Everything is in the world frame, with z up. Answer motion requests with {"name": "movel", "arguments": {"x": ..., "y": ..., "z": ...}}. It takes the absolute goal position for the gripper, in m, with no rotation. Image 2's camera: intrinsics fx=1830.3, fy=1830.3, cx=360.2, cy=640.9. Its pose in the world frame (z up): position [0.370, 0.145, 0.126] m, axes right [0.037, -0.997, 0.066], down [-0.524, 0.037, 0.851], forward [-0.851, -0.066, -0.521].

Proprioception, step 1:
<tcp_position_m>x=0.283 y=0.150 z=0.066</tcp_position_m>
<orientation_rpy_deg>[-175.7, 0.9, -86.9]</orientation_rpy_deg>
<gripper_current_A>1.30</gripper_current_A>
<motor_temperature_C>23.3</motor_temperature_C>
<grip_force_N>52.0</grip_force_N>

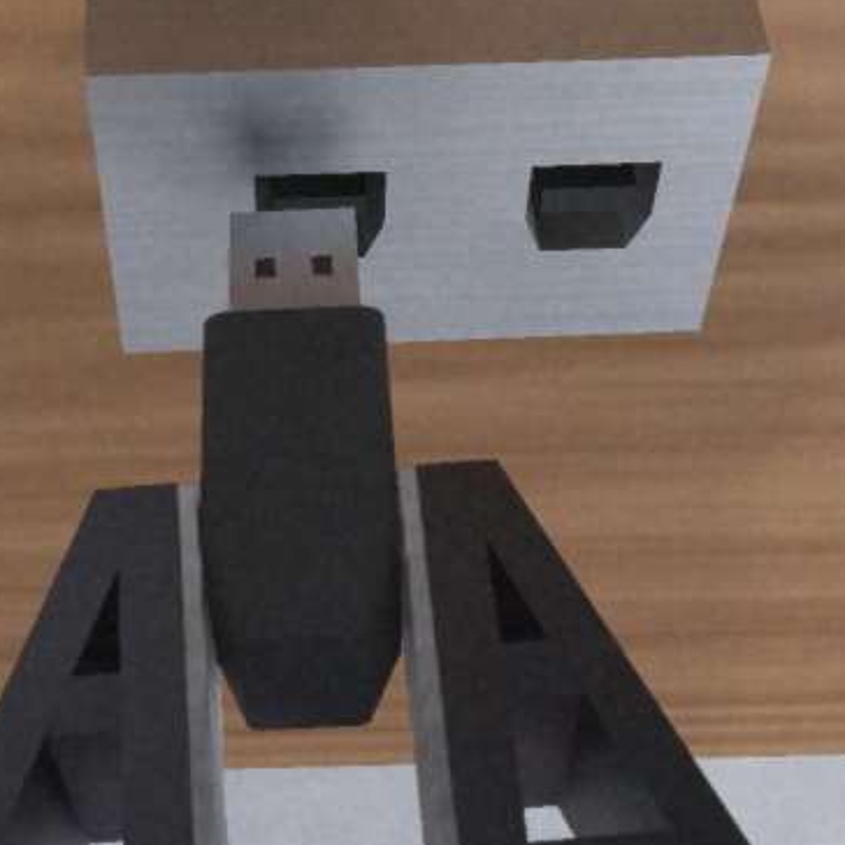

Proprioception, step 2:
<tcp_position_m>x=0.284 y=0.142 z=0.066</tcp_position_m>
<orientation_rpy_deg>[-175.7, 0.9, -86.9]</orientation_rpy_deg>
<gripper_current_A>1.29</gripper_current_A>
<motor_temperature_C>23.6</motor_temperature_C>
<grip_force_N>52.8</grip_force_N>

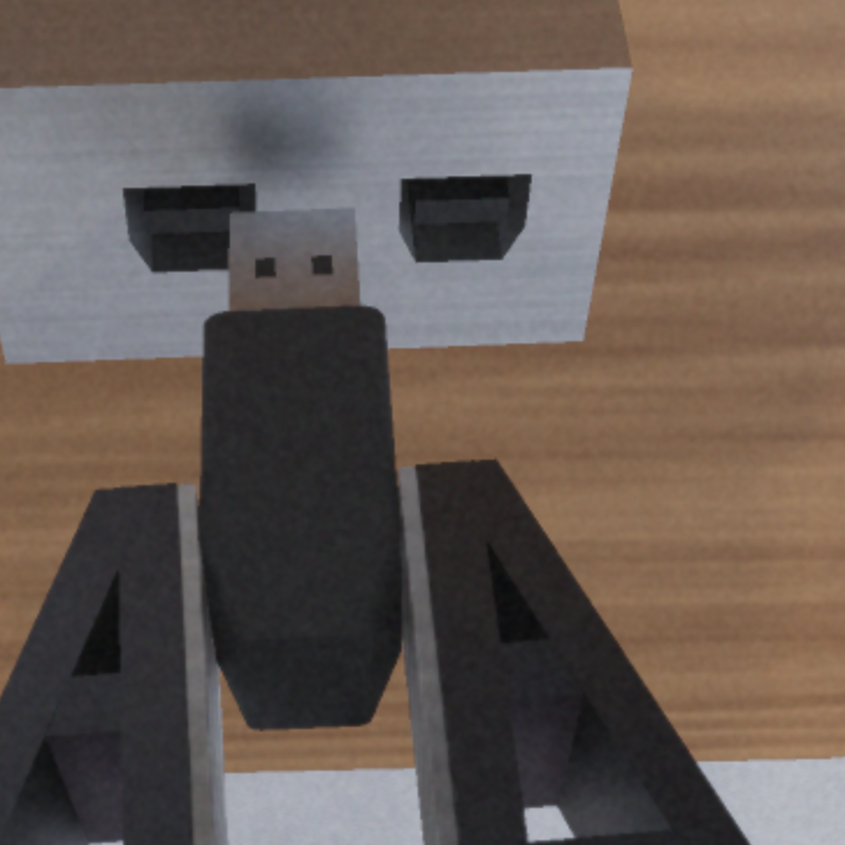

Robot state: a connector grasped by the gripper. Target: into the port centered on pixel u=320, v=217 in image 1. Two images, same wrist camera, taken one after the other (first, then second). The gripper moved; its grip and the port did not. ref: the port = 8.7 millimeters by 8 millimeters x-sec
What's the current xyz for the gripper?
x=0.284 y=0.142 z=0.066

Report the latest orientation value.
[-175.7, 0.9, -86.9]

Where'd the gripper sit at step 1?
x=0.283 y=0.150 z=0.066
